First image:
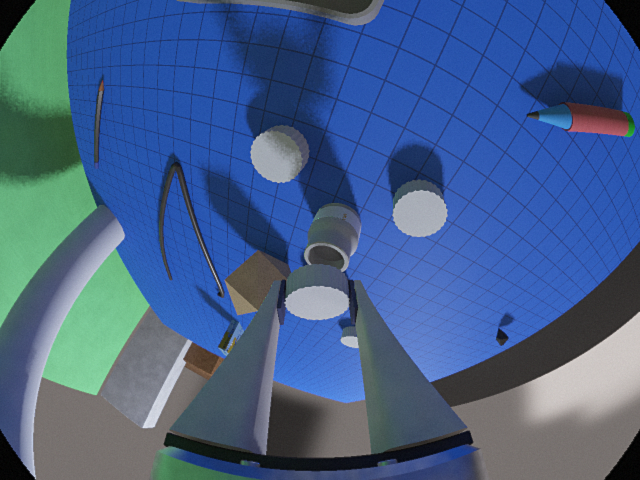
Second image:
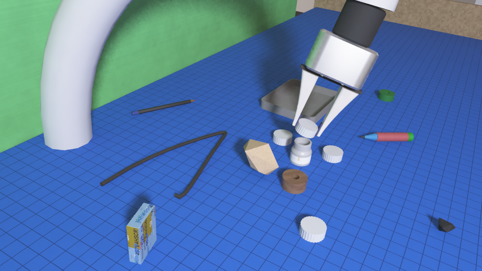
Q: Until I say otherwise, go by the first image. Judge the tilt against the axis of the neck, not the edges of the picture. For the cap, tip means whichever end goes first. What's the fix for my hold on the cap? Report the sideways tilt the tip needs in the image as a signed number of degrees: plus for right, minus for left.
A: 16°
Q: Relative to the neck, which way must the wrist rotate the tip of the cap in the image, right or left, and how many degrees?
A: Right, 16 degrees
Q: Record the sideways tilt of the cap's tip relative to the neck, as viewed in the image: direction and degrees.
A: Left, 16°
